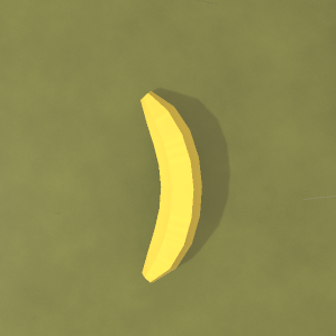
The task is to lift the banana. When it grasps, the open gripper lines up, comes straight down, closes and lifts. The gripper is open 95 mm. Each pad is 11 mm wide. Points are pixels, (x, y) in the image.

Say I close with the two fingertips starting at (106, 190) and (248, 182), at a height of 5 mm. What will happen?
It's held firmly, and lifts cleanly.
